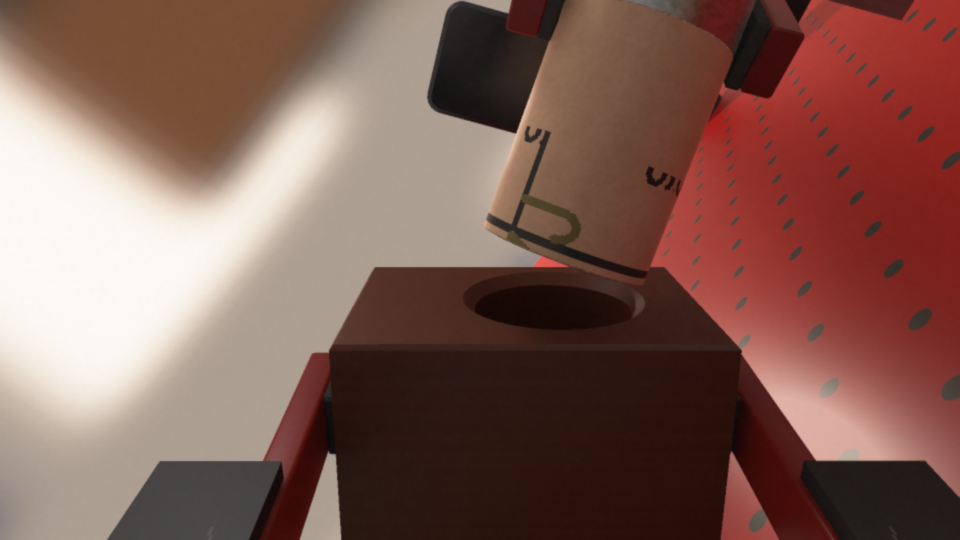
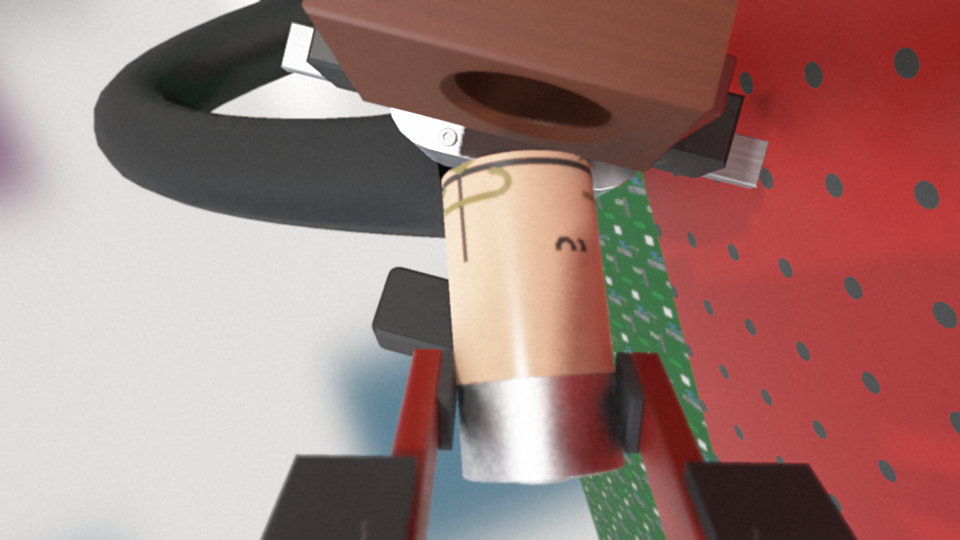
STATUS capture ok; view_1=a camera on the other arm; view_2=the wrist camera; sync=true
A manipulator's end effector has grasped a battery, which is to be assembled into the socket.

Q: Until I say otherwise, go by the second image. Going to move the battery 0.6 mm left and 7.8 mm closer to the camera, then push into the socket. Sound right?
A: No. Tilt the battery's back end 19 degrees left and 8 degrees farther from the camera, pivoting on its tip. Then make that move, and guide it straight in.
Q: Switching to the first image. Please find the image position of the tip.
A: (561, 255)
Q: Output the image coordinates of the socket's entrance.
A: (552, 297)
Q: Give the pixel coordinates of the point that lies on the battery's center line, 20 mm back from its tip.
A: (608, 131)
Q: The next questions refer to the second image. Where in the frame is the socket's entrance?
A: (529, 110)
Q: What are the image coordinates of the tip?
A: (515, 175)
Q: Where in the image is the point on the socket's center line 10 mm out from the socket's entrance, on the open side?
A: (513, 169)
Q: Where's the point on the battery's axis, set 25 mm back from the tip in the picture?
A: (529, 317)
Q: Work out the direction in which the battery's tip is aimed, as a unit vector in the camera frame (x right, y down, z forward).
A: [-0.08, -0.98, 0.19]
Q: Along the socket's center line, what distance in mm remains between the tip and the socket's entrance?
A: 9.4 mm
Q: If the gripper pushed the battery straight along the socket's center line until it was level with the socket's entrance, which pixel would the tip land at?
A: (529, 124)
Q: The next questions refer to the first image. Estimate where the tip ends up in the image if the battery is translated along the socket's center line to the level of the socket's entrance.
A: (560, 313)
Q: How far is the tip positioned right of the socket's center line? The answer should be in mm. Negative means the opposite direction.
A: 1.3
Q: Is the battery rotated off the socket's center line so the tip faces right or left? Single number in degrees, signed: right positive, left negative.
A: -19
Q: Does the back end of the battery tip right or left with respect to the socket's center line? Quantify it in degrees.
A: 19 degrees right
